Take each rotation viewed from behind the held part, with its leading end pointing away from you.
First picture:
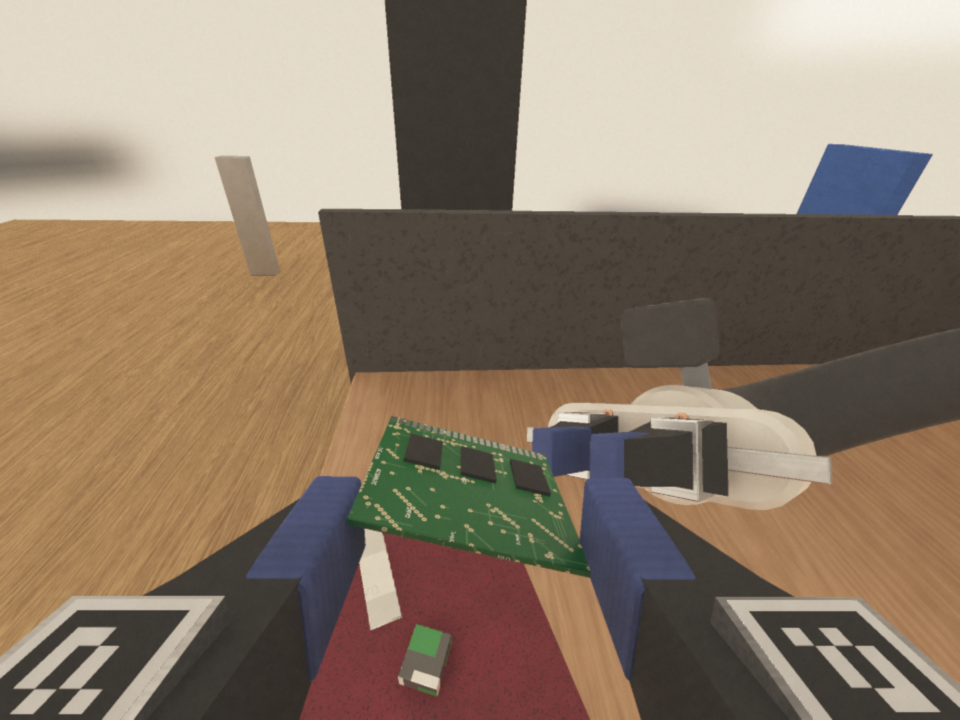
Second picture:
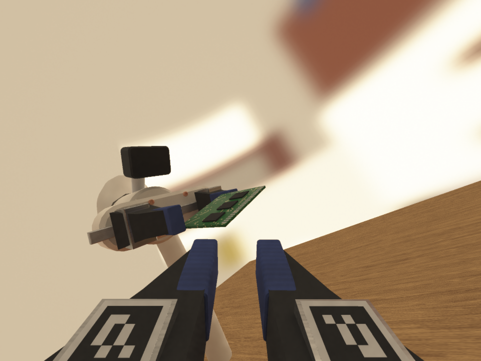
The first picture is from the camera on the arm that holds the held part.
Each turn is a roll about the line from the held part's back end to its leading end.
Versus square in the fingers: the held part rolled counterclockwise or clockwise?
clockwise
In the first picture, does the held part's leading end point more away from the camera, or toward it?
away
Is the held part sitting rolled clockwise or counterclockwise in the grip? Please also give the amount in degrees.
clockwise, 16.1°
